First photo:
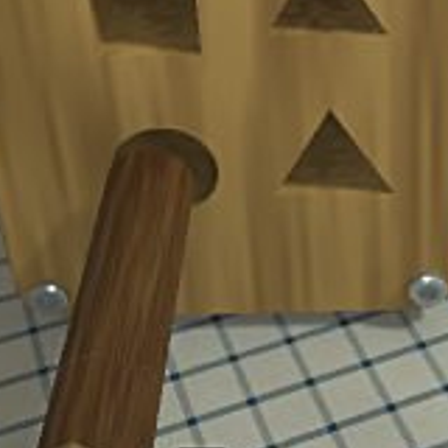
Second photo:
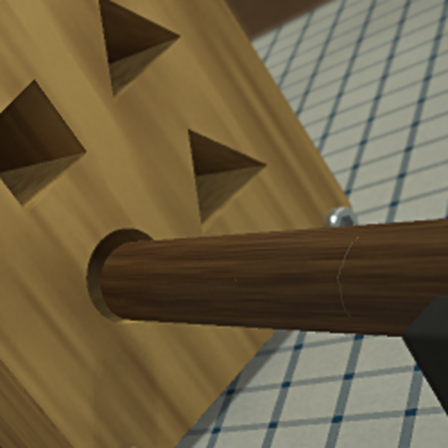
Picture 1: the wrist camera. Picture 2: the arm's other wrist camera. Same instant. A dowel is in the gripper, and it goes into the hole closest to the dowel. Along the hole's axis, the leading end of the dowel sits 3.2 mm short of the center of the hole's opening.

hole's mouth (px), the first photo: (165, 171)
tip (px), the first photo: (150, 183)
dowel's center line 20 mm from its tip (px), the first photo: (130, 279)
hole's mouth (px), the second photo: (127, 276)
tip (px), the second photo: (133, 281)
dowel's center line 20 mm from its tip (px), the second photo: (239, 280)
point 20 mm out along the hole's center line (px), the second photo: (227, 275)
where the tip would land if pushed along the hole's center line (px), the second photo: (119, 281)
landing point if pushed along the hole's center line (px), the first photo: (153, 169)
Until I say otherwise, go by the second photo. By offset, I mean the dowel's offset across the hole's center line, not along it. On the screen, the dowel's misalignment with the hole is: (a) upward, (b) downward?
(b) downward
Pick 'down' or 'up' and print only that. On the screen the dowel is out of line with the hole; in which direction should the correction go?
up
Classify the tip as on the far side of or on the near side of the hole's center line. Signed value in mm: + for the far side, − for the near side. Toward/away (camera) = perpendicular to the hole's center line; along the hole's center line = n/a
-1
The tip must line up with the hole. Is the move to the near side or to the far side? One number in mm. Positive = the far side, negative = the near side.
+1
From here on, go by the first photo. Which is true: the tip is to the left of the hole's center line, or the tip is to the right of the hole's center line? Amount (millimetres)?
left, 2 mm
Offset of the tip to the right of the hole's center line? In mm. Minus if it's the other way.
-2
